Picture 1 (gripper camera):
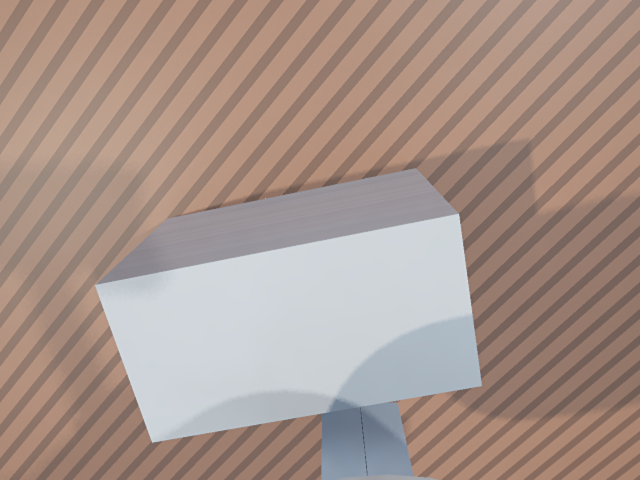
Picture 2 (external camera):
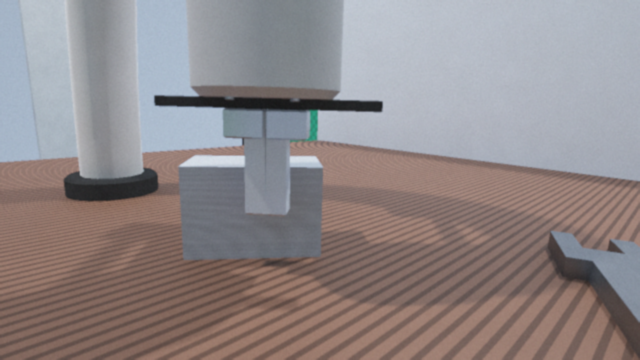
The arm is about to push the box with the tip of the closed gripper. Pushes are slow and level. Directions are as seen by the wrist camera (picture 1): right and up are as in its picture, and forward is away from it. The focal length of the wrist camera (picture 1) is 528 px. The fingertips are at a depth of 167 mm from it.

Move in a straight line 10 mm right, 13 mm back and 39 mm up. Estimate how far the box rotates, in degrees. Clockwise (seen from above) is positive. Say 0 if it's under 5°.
-31
